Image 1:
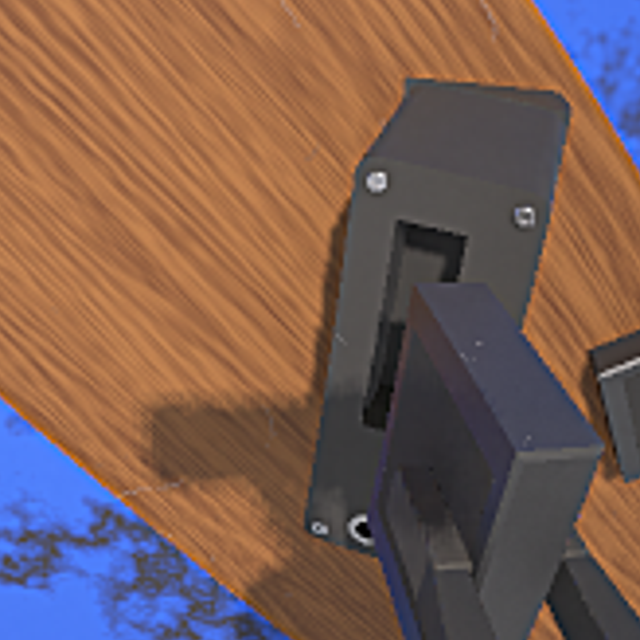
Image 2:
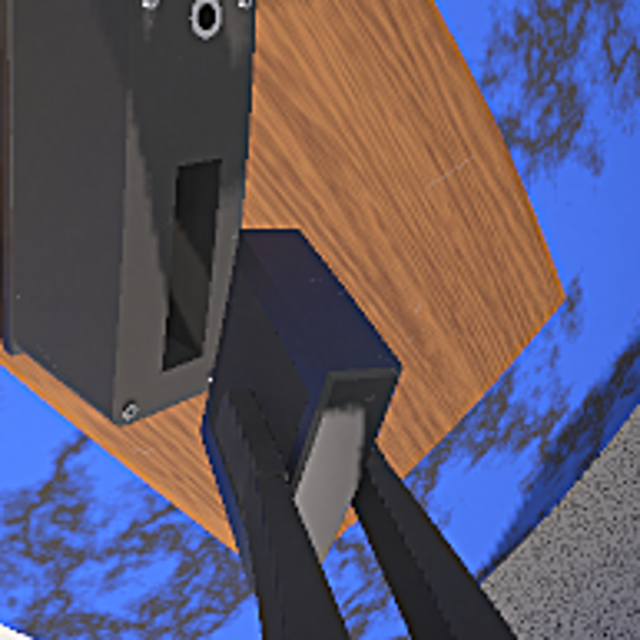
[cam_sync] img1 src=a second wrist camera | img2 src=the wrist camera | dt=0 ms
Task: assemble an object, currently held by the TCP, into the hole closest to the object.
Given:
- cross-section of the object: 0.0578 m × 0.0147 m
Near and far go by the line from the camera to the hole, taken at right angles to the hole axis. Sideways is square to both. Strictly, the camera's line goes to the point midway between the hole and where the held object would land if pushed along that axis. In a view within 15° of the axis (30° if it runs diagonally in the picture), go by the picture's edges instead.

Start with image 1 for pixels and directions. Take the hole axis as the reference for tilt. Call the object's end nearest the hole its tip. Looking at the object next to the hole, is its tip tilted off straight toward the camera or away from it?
Its tip is tilted off away from the camera.
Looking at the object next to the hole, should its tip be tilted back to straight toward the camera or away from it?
Its tip should be tilted back toward the camera.
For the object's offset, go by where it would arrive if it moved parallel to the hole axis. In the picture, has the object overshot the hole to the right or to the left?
It has overshot to the right.
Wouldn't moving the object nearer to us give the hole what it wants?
No
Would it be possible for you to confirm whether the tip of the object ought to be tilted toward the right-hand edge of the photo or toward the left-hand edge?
It ought to be tilted toward the right-hand edge.
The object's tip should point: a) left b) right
b
